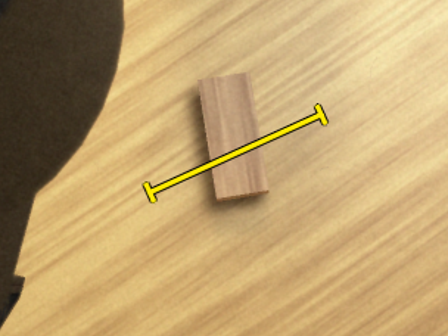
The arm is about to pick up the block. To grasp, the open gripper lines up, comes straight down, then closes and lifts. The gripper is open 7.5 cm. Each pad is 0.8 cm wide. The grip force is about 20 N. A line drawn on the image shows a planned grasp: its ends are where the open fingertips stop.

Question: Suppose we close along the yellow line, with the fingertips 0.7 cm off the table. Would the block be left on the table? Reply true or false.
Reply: false
